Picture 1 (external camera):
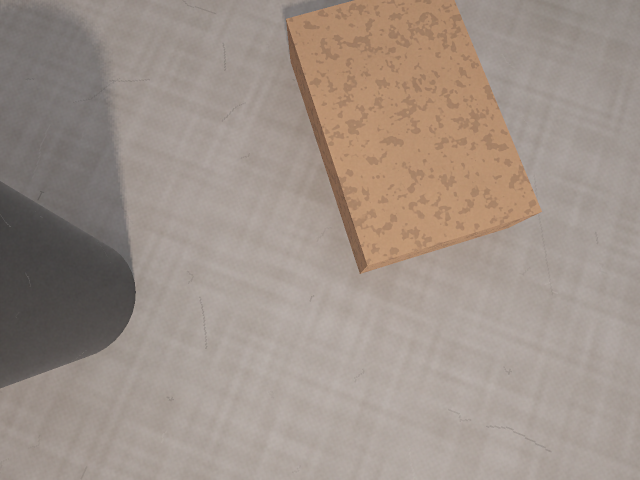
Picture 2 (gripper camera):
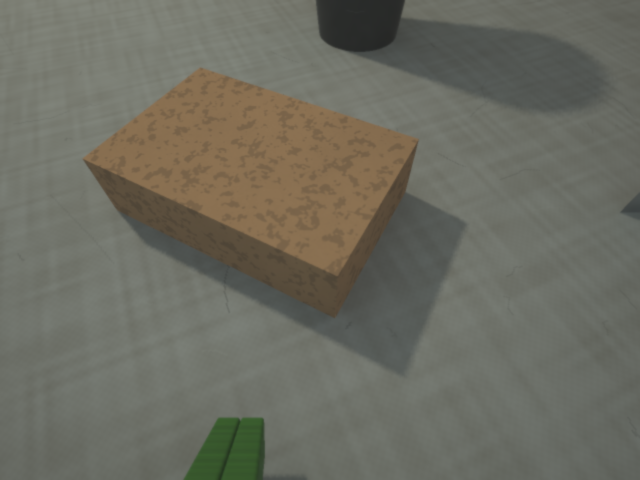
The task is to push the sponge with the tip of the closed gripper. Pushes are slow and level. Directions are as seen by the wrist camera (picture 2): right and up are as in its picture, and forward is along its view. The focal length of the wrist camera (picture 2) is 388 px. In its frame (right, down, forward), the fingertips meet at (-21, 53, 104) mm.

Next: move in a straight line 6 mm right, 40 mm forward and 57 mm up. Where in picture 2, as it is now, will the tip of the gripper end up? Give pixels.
(278, 230)

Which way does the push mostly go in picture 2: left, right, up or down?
up

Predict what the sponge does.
It slides, and turns counterclockwise by about 15° (seen from above).
